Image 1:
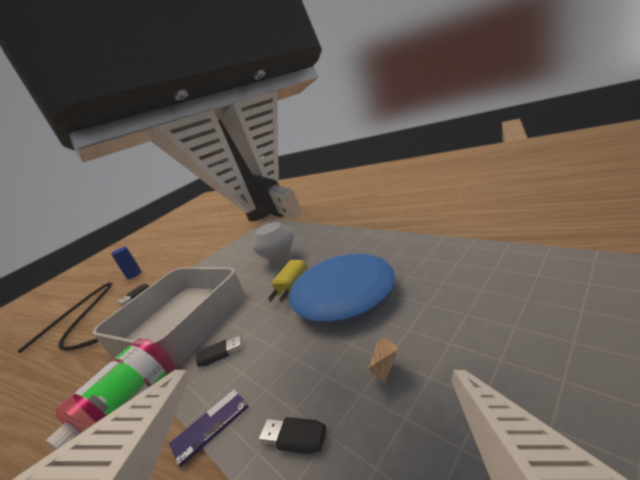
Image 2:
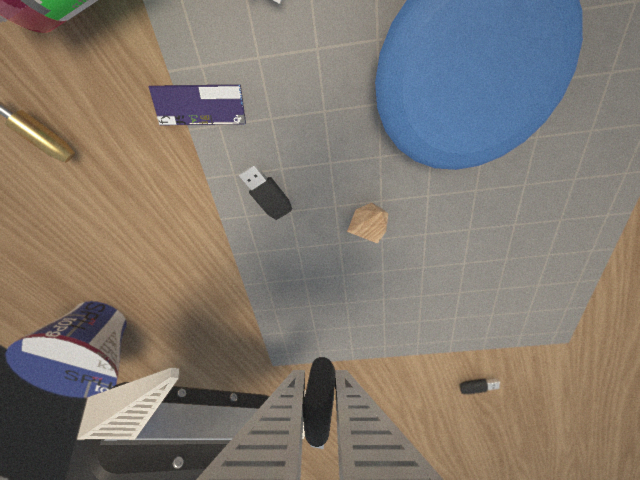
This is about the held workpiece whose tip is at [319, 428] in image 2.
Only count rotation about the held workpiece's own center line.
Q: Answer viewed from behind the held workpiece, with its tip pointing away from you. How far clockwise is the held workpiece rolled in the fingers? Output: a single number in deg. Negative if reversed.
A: 10
